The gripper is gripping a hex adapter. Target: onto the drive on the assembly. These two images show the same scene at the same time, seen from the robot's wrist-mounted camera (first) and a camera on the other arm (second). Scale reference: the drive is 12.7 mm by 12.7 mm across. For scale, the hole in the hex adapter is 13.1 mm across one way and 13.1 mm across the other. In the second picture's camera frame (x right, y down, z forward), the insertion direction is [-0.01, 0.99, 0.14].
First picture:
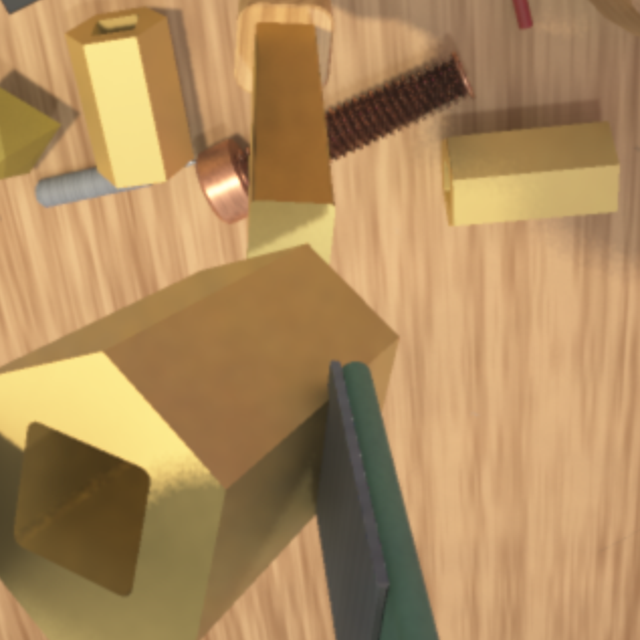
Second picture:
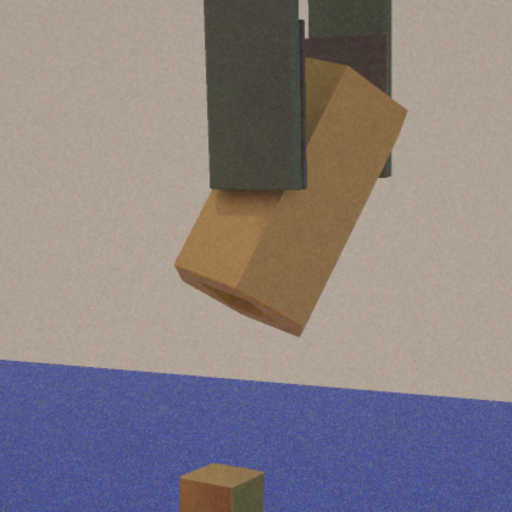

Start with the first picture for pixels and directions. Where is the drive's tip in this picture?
[290, 238]

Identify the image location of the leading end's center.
[285, 358]

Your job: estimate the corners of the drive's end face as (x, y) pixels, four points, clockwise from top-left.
[250, 200], [336, 204], [328, 276], [245, 271]

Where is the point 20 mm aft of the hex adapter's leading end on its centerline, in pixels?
[212, 411]

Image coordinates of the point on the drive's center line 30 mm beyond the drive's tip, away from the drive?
[293, 355]

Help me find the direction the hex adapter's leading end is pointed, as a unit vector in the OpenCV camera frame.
[0.50, -0.19, 0.84]

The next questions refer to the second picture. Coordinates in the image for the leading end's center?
[238, 303]

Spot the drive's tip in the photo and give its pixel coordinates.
[222, 474]

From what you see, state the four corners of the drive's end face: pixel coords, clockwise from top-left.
[177, 477], [213, 462], [266, 472], [232, 488]

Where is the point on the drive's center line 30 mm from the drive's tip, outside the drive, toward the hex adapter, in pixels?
[223, 325]

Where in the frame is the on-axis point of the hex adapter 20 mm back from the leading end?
[283, 212]

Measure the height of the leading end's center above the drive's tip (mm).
34.4

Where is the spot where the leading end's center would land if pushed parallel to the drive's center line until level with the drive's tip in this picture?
[237, 475]

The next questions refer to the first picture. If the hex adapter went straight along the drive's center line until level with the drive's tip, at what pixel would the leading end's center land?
[282, 223]

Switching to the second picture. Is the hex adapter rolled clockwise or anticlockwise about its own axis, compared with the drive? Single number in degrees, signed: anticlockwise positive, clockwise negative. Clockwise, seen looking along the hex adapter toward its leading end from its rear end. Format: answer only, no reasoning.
-4

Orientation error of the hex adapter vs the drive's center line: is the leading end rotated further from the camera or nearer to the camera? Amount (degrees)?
14 deg nearer

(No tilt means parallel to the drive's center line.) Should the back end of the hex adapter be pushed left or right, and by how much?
Left, 26°

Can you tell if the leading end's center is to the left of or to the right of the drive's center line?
Right

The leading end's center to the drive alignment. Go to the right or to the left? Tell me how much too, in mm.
3.0 mm left
